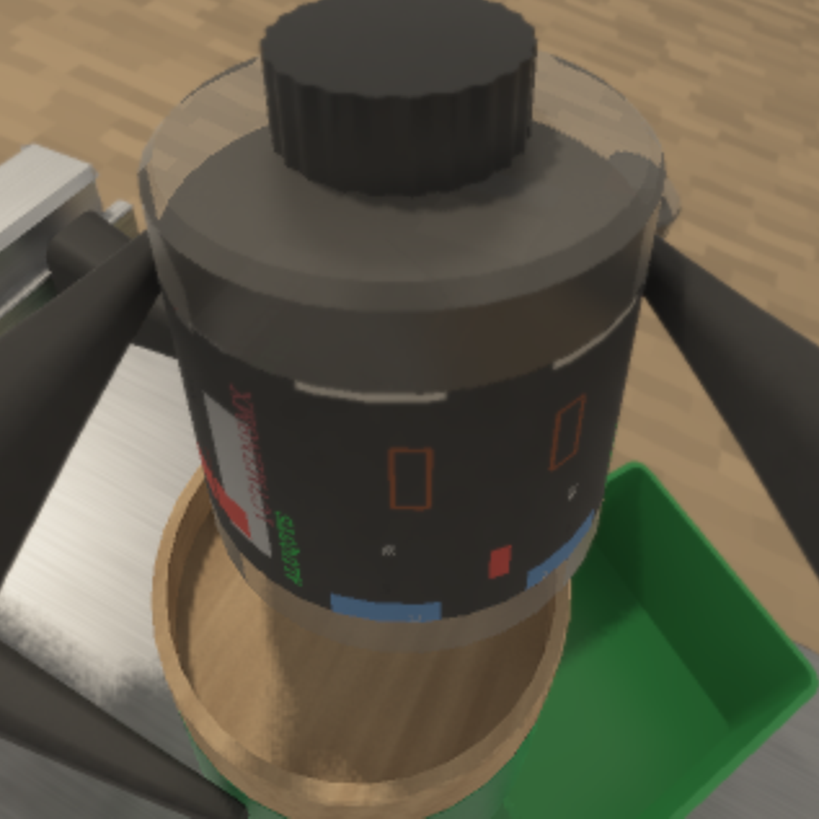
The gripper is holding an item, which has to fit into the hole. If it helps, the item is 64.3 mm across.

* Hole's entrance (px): (362,553)
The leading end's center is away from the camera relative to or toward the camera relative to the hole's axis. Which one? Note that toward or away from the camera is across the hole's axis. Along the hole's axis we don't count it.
Away
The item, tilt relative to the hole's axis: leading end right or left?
Right
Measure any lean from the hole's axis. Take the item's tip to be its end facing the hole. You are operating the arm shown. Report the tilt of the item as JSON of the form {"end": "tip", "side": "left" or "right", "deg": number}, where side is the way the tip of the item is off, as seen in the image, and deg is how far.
{"end": "tip", "side": "right", "deg": 2}
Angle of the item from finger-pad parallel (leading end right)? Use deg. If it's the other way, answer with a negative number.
2
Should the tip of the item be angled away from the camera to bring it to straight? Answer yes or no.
yes
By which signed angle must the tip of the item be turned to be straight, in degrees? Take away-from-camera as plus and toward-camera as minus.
+5°
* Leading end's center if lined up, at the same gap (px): (362,508)
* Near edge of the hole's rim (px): (353,783)
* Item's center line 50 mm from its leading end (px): (401,223)
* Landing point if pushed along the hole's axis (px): (404,509)
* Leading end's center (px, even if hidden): (406,463)
